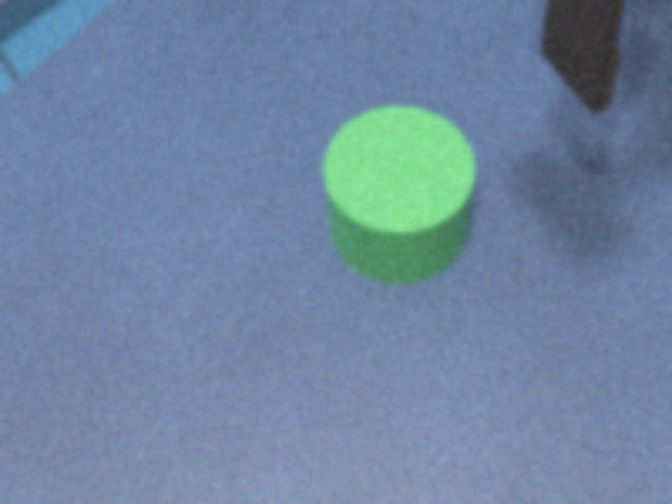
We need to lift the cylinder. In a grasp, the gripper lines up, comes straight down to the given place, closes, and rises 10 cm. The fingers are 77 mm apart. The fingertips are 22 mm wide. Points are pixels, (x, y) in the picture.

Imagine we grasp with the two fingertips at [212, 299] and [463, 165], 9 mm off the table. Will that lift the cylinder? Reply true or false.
true
